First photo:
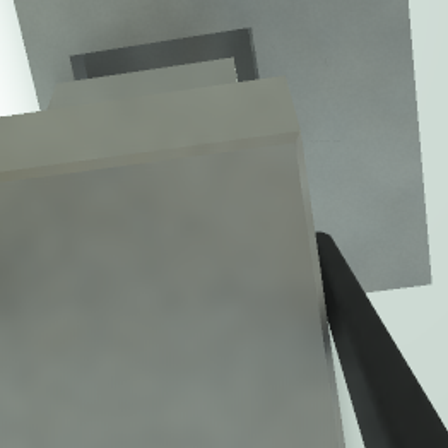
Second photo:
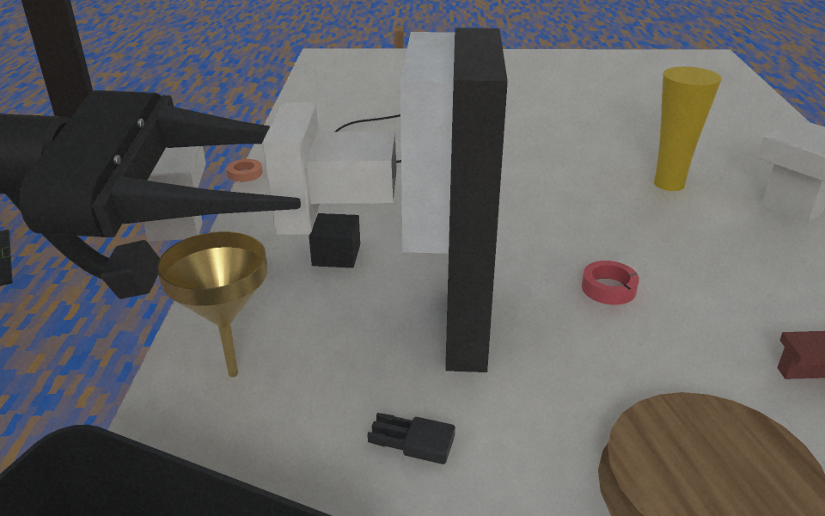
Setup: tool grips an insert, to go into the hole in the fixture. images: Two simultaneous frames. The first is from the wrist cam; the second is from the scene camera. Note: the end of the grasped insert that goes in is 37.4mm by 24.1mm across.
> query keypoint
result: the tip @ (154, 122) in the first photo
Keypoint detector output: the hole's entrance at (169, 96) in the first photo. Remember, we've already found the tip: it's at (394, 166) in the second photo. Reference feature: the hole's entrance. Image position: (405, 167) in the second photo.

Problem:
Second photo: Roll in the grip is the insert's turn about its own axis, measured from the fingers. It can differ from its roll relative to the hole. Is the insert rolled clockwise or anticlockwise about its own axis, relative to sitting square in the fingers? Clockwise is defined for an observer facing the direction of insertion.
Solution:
anticlockwise
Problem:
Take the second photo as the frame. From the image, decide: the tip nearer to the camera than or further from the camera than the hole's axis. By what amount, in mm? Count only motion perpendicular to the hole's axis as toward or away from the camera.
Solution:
nearer, 4.6 mm
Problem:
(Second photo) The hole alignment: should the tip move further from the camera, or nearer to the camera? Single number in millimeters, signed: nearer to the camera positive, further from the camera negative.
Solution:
-4.6
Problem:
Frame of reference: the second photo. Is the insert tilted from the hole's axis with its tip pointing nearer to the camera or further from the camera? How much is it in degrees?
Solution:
further, 0.9°
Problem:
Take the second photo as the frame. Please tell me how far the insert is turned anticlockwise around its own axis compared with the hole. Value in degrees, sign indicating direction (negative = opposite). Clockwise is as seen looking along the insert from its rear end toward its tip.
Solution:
0.3
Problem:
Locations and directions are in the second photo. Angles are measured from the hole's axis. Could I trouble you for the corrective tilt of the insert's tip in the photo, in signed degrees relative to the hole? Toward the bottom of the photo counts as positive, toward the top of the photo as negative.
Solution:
+1.7°
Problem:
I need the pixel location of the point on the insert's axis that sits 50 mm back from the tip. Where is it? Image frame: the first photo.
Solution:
(140, 272)
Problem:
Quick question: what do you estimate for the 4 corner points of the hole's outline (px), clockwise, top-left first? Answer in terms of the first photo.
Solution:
(69, 55), (251, 27), (267, 135), (93, 161)
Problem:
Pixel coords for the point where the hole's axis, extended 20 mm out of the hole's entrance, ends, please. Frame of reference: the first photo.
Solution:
(170, 141)
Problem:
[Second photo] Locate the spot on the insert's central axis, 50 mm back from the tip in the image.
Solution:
(300, 167)
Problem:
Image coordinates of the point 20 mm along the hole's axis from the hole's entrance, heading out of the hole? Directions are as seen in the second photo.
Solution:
(368, 167)
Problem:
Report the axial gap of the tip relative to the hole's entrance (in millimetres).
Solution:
5.7 mm
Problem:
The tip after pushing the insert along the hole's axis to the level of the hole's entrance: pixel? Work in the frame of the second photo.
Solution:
(404, 166)
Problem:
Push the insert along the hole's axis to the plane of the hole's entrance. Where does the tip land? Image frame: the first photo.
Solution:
(154, 109)
